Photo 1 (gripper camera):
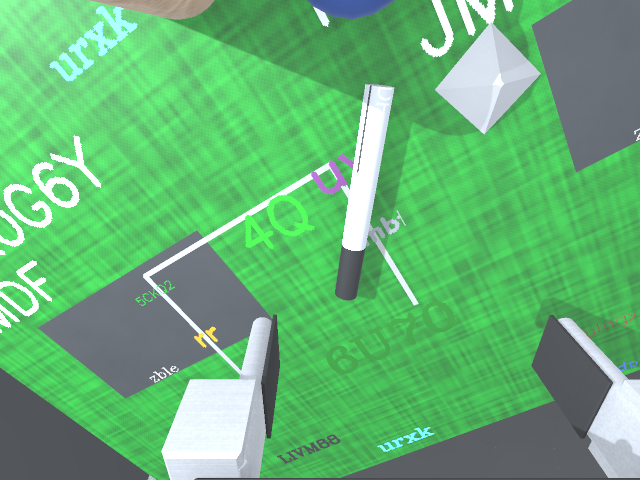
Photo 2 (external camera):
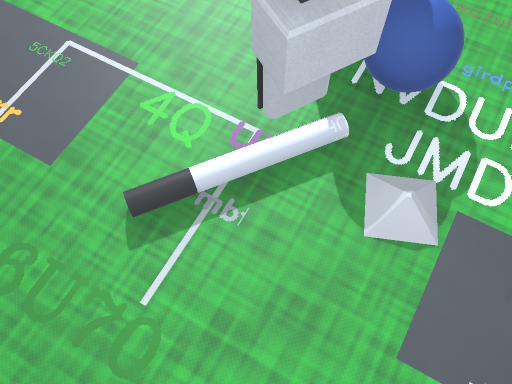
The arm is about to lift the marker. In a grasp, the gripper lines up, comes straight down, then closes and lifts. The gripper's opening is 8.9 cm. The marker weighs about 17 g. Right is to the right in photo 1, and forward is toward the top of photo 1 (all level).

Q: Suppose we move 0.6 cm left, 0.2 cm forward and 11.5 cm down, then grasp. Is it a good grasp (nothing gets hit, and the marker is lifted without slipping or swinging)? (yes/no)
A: no

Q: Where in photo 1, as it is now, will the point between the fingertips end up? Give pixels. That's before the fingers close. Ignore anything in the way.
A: (358, 208)

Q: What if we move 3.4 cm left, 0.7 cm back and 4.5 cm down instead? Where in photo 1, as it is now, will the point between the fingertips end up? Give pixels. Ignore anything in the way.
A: (311, 284)

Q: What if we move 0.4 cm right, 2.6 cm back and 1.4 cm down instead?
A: (404, 364)

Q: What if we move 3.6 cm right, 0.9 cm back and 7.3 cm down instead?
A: (444, 256)

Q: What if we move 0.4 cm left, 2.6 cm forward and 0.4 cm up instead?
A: (408, 284)

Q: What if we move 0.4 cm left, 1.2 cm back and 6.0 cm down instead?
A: (371, 274)

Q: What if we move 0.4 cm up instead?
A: (412, 350)

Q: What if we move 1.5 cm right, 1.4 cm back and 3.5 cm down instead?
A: (421, 309)

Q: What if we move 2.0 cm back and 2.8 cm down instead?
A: (390, 330)
